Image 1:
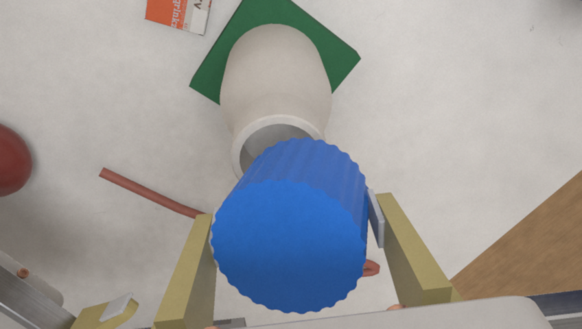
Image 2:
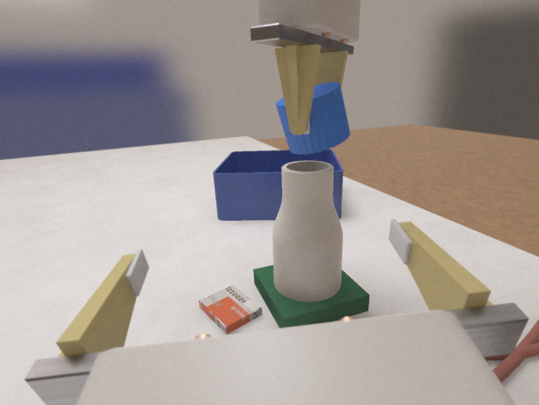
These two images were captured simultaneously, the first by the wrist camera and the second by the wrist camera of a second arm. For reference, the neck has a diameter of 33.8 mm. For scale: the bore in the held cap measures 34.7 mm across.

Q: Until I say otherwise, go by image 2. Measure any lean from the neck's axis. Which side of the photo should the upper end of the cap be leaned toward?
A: The right.
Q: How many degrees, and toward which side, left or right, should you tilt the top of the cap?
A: 15 degrees, right
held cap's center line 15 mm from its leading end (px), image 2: (313, 118)
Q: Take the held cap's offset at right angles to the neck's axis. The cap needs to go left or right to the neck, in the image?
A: Left
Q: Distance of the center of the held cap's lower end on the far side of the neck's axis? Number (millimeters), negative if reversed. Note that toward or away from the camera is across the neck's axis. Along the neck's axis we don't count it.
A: 4.9
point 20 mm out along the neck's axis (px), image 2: (307, 135)
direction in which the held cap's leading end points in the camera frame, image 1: [0.18, -0.38, 0.91]
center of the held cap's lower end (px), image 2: (319, 141)
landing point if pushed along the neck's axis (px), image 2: (318, 164)
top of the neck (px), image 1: (280, 160)
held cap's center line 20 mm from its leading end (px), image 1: (293, 229)
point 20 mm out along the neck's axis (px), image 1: (282, 194)
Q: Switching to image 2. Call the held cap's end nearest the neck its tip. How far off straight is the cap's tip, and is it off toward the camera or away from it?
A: 9°, away from the camera
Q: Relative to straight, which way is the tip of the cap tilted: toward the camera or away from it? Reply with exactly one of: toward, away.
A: away
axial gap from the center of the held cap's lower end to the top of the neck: 15.4 mm
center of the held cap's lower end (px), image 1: (305, 196)
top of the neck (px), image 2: (307, 166)
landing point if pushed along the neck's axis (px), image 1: (302, 170)
